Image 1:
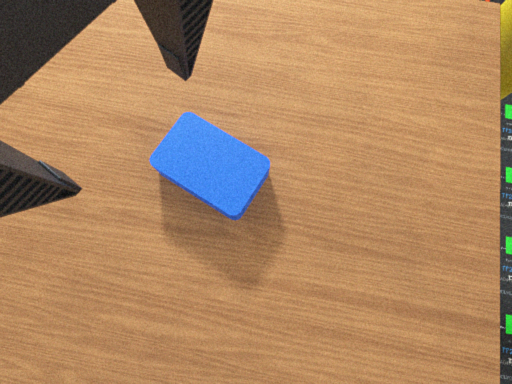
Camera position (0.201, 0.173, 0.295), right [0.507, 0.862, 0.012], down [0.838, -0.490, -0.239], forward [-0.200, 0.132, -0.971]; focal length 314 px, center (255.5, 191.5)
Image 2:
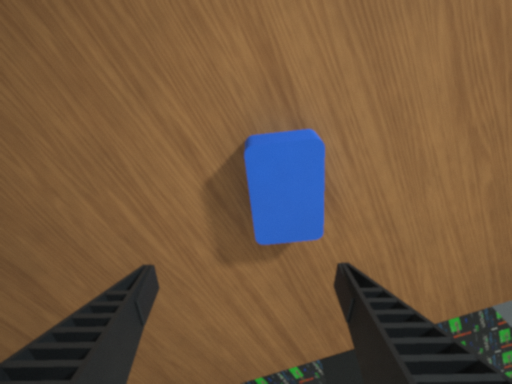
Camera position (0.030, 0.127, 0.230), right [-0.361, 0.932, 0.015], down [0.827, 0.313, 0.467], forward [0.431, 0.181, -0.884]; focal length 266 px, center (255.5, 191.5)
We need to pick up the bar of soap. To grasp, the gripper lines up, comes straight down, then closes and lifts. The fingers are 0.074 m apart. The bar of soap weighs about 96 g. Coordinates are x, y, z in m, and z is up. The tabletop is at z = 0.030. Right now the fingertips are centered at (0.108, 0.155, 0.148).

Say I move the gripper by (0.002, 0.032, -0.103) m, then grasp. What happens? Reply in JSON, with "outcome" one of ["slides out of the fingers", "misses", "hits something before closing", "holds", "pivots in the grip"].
{"outcome": "holds"}

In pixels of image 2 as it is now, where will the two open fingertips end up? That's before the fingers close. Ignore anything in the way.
(239, 189) and (333, 189)
